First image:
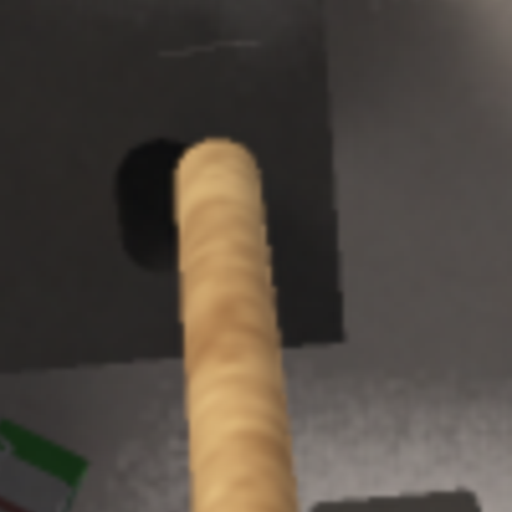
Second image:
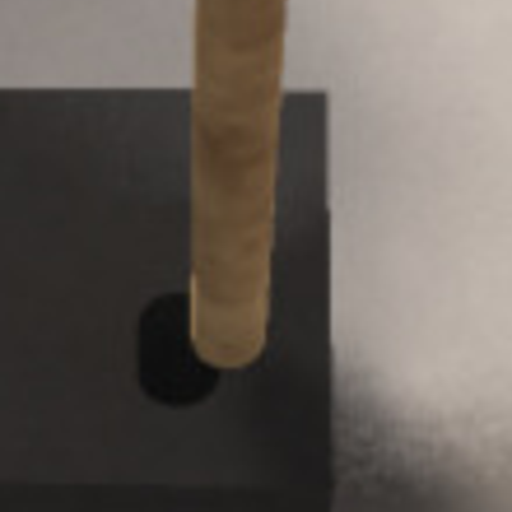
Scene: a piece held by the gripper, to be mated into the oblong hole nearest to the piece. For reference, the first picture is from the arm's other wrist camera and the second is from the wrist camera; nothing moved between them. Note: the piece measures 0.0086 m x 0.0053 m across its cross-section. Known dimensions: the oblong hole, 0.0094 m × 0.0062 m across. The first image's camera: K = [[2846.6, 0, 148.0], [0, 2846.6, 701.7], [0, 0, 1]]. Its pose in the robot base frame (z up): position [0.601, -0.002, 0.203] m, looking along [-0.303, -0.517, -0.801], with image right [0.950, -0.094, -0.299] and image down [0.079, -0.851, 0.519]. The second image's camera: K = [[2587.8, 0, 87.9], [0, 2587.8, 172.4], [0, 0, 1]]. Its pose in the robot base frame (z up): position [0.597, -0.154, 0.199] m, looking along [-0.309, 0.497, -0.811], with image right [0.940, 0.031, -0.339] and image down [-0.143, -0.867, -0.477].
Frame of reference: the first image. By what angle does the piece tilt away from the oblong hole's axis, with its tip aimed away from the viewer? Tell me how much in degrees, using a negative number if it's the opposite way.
0
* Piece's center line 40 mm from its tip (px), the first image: x=243, y=482
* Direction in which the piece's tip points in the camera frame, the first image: [-0.01, -0.52, 0.86]
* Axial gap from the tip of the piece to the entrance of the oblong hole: 2.9 mm
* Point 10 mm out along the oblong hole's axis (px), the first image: x=166, y=266
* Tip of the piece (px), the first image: x=219, y=201
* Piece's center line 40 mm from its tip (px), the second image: x=239, y=13
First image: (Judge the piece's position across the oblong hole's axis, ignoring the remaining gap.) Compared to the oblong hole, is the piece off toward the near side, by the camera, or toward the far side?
Toward the near side, 1.3 mm.
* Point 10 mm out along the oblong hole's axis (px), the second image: x=178, y=286
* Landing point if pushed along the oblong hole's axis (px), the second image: x=227, y=335
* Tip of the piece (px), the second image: x=228, y=317
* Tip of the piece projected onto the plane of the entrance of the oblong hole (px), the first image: x=217, y=185
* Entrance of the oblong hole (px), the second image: x=178, y=349
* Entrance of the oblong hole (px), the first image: x=164, y=207
